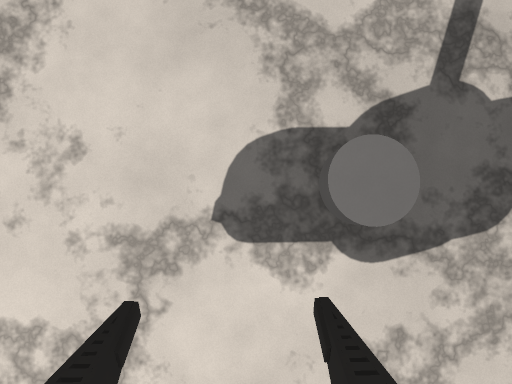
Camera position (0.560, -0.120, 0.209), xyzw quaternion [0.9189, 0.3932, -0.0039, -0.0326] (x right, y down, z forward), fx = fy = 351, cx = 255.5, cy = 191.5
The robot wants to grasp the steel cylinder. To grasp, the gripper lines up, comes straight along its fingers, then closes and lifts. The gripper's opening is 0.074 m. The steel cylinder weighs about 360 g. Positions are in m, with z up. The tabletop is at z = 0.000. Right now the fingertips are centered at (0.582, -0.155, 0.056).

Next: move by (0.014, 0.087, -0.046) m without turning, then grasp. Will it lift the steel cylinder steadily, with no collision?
Yes.

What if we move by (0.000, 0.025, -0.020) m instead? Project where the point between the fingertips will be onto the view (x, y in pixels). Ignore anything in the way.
(267, 259)

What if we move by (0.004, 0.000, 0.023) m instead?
(230, 331)

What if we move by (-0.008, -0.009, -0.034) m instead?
(208, 291)
